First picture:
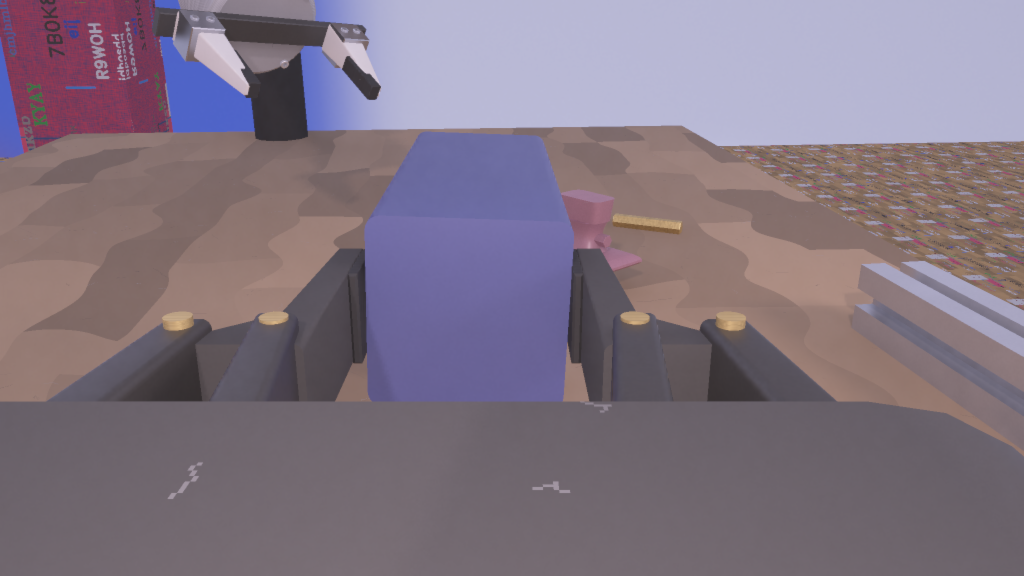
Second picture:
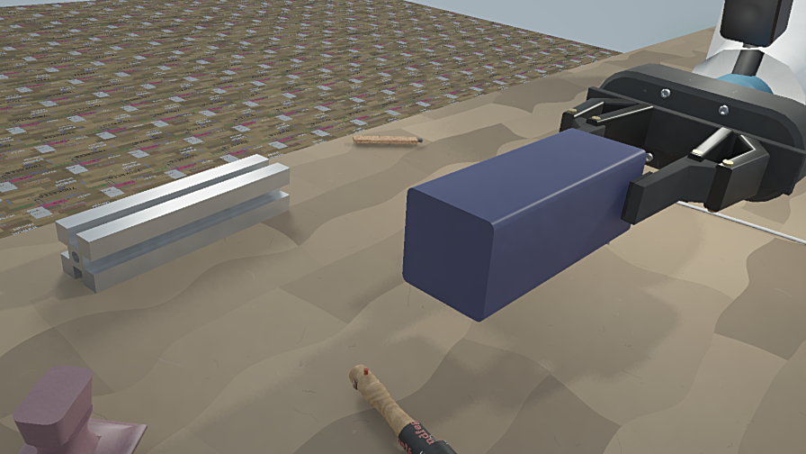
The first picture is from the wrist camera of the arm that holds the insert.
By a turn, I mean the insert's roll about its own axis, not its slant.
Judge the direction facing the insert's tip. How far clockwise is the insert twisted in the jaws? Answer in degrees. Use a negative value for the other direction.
-2
